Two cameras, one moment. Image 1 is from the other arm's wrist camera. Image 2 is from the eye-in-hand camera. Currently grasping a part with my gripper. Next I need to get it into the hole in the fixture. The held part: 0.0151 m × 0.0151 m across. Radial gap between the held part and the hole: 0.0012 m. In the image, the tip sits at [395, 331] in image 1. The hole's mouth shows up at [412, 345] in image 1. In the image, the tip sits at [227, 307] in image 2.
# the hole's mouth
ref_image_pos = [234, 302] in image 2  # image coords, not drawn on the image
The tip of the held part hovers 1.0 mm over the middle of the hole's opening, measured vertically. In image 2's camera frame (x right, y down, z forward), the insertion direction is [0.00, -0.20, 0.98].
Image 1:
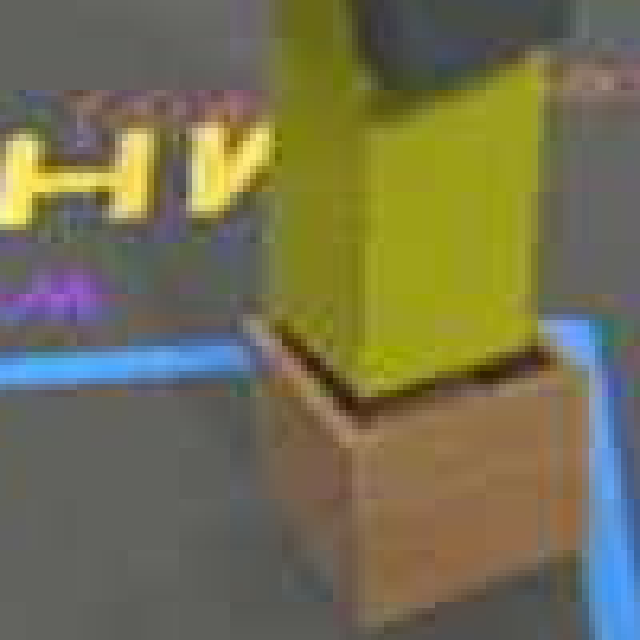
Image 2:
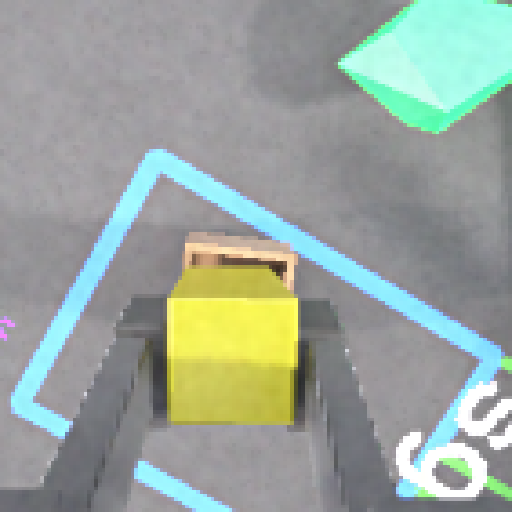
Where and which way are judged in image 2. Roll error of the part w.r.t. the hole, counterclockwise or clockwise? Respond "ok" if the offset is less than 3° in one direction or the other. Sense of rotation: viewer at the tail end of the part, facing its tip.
counterclockwise
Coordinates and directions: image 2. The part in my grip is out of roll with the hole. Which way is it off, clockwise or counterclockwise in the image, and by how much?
Counterclockwise, by 5°.
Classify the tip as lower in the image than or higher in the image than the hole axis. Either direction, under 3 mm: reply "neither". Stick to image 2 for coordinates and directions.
neither
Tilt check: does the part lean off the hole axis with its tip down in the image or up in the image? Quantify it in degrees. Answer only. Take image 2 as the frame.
5° down
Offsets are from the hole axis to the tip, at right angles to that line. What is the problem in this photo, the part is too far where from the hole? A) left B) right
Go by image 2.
A
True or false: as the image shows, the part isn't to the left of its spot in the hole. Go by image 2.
False
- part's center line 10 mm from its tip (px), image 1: [399, 222]
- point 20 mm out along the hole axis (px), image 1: [396, 127]
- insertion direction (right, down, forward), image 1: [0.02, 0.86, 0.51]
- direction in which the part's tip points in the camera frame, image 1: [-0.07, 0.88, 0.47]
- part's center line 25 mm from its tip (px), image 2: [229, 325]
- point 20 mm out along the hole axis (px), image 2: [234, 327]
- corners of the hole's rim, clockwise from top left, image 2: [192, 251], [287, 261], [275, 353], [183, 343]
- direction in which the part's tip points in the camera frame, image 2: [-0.02, -0.11, 0.99]
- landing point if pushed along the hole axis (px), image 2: [227, 306]
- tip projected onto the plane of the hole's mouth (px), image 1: [396, 341]
